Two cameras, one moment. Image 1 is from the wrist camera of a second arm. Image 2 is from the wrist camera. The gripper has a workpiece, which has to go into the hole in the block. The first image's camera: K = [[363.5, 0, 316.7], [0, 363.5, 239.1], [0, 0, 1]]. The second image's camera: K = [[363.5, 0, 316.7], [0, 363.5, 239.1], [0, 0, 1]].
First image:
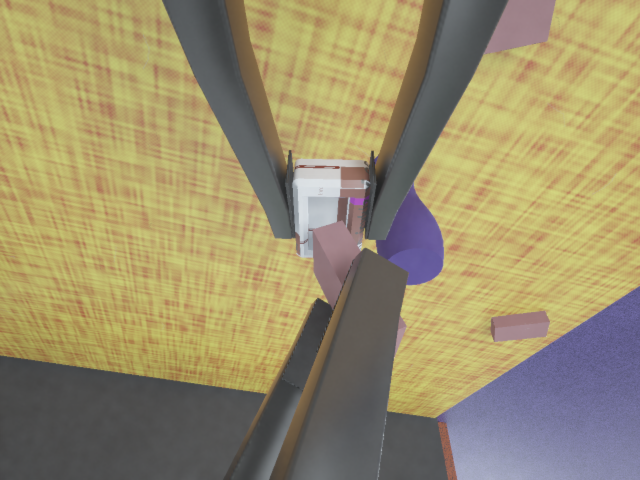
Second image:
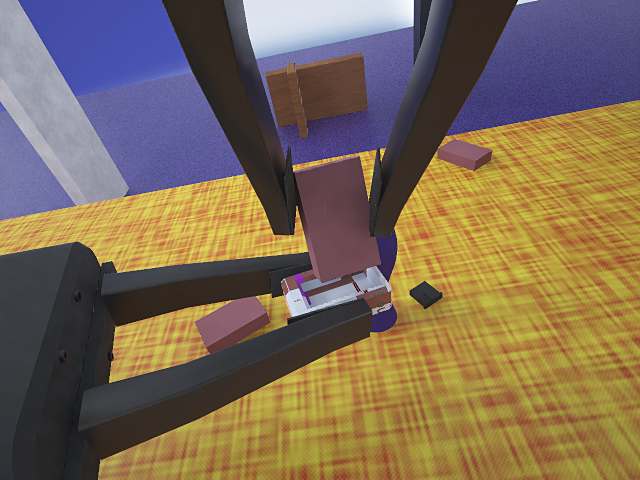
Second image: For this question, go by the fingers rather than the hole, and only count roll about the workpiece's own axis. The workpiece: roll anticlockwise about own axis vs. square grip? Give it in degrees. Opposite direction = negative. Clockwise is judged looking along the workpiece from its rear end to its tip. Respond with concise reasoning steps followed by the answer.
Across its tip, its midline runs from [317, 279] to [375, 260]
Square in the fingers, that would run from [316, 276] to [378, 263]
So it's rolled about 18° anticlockwise
Final answer: 18

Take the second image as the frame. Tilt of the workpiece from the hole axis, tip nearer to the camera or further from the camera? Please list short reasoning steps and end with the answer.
If it were straight, the workpiece would be seen about 46° from end-on
It's seen about 69° from end-on
Its rear end leans 69 - 46 = 23° further from the camera, so its tip points nearer to the camera
Final answer: Nearer

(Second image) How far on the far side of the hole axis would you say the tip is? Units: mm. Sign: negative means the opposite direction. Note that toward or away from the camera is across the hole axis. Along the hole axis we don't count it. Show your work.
The second image: tip at [347, 269], hole at [337, 282]
The first image: tip at [326, 247], hole at [327, 229]
Let g be the gap along the axis, d the offset away from the second image's camera, and s the offset to the right in the second image
s ≈ 5.6 mm
In the second image it looks 5.7 mm out along the axis: 0.7 g + 0.71 d - 0.01 s = 5.7
In the first image it looks -0.1 mm across the axis (right is positive): 0.95 d - 0.31 s = -0.1
Solving: g = 6.5 mm, d = 1.7 mm
Final answer: 1.7

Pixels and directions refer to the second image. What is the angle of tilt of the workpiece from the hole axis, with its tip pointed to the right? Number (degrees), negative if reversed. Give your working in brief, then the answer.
Tip at [347, 269]
50 mm back along its center line: [326, 175]
If it were straight, that would be at [339, 187]
The difference has a component of 11.6 px to the left
At about 2.17 px/mm, that's 11.6 / 2.17 = 5.3 mm
Its rear end leans asin(5.3 / 50) = 6° that way, so its tip points to the right
Final answer: 6
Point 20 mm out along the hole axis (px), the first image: [326, 262]
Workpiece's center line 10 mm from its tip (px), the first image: [335, 263]
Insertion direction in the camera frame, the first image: [0.03, -0.76, 0.65]
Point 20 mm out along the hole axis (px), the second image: [334, 253]
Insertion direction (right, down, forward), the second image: [0.12, 0.78, 0.62]
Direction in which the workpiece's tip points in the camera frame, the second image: [0.23, 0.94, 0.26]
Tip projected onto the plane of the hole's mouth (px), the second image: [348, 278]
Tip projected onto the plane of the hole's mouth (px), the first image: [326, 237]
